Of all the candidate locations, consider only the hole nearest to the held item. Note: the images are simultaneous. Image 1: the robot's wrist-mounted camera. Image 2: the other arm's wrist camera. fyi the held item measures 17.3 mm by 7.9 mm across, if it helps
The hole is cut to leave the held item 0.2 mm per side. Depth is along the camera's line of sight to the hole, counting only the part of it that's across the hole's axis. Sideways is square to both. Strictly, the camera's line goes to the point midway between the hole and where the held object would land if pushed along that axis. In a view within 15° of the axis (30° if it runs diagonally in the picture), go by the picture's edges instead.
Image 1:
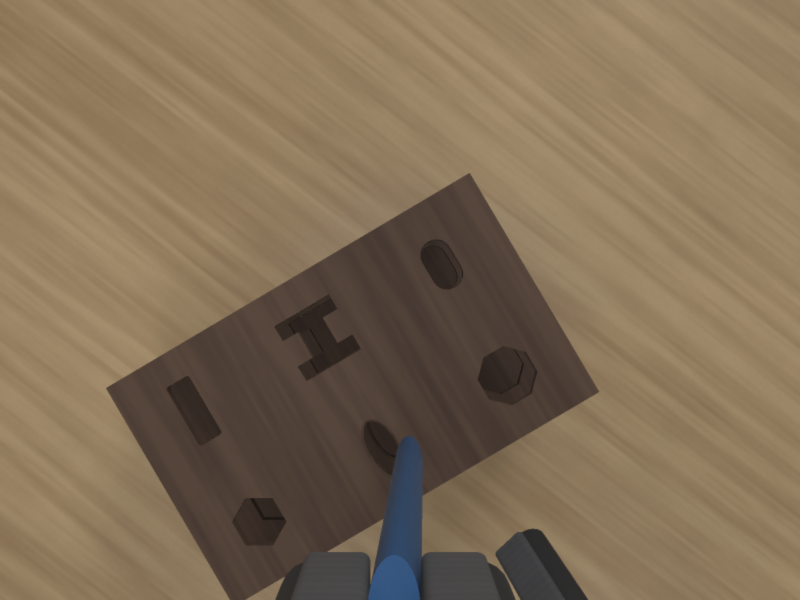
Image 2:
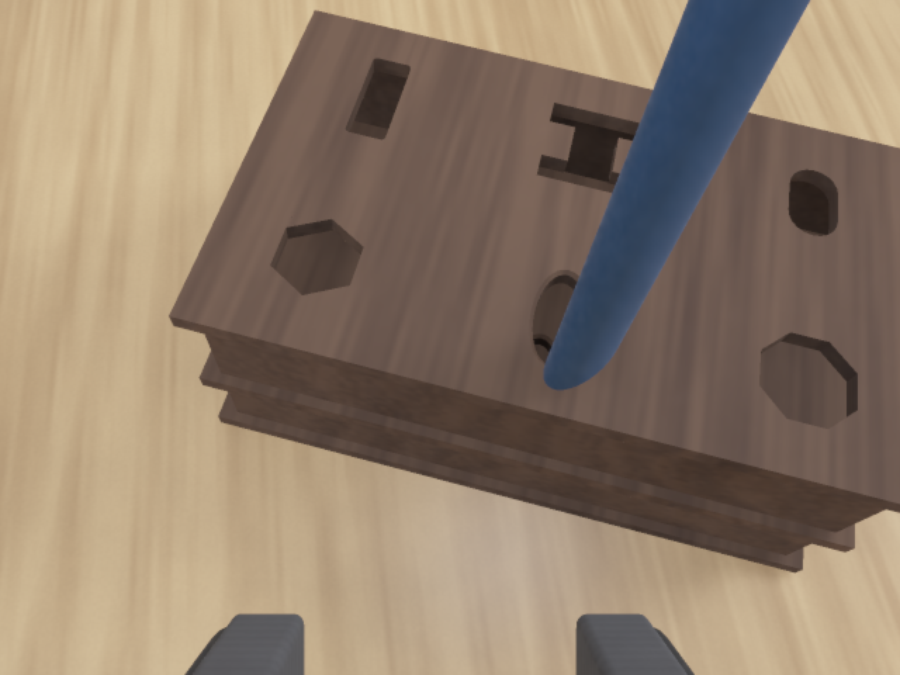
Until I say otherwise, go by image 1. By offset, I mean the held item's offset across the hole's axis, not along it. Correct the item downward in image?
No
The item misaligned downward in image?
Yes
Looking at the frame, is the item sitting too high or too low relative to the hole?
Too low
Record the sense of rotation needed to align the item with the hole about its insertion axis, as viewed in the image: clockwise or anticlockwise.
anticlockwise
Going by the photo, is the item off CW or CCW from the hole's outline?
It's off 31° CW.
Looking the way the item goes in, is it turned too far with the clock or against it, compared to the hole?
With it
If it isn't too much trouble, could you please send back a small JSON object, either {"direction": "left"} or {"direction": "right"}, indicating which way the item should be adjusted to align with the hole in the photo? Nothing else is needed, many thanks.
{"direction": "left"}
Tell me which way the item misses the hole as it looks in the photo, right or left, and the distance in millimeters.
Right, 7.5 millimeters
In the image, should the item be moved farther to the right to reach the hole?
No
